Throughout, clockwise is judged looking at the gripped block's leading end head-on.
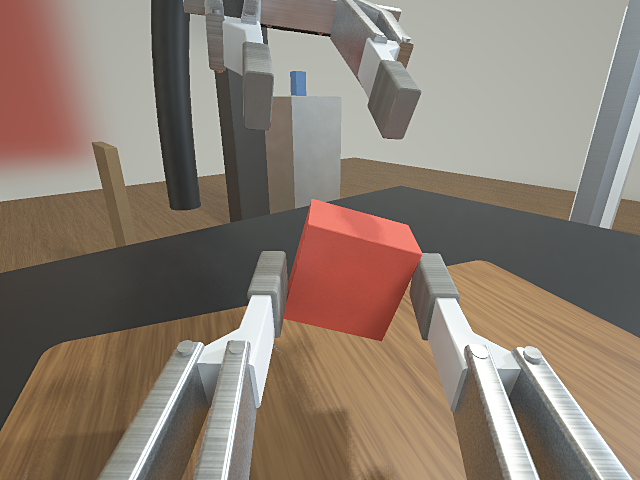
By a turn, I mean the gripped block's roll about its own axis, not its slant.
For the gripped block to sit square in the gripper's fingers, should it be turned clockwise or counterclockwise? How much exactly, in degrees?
16° clockwise
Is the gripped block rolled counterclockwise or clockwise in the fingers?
Counterclockwise
